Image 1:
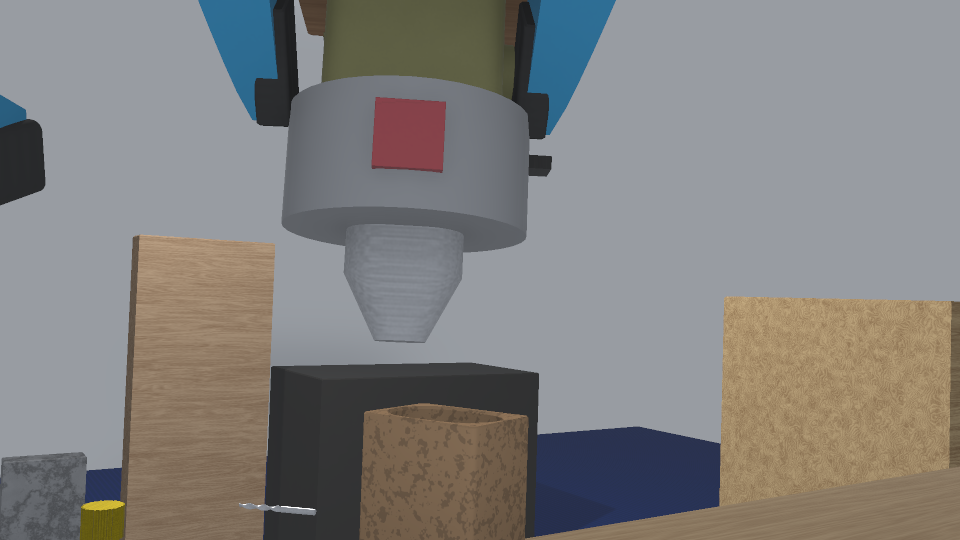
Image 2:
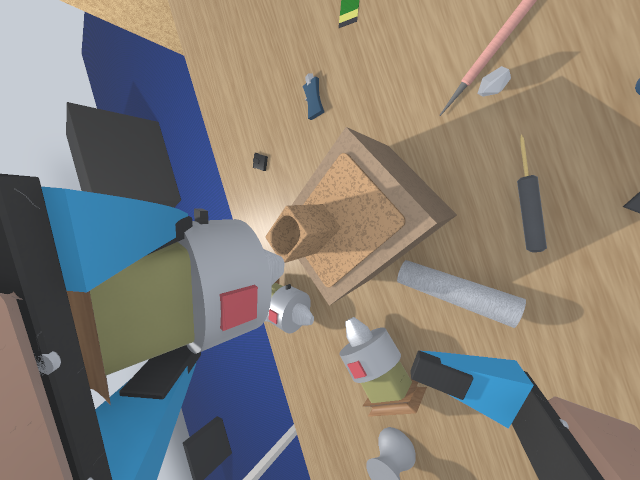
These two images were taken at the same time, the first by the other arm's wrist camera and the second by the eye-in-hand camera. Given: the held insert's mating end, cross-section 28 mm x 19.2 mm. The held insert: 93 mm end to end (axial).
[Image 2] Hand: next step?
Swing the held insert's tail end 3° toward the bottom of the picture and 5° to the near side, pivoting on its tip. Twist it 38° clockwise, as seen from its tail end. Move the held insert 18.2 mm toward the top of the picture and 10.5 mm to the far side. Then guide it straight in.
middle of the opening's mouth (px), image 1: [446, 413]
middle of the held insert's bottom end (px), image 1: [399, 341]
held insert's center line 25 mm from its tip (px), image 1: [405, 236]
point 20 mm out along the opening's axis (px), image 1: [449, 335]
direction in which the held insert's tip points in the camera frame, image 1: [-0.04, 0.99, -0.14]
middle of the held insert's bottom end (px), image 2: [280, 265]
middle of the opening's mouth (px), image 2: [284, 235]
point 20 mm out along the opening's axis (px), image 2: [261, 239]
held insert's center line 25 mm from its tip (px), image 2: [241, 274]
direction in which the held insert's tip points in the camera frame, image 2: [0.71, -0.12, 0.69]
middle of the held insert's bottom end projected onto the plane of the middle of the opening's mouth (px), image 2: [301, 259]
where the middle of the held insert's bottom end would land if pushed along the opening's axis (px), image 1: [396, 423]
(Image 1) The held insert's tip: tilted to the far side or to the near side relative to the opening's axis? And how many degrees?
6° to the near side
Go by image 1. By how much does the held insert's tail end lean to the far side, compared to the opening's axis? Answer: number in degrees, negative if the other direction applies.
+6
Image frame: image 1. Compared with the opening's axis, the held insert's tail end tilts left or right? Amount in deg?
1° right
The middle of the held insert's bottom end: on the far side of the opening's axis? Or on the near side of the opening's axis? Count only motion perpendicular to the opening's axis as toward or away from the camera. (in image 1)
near side
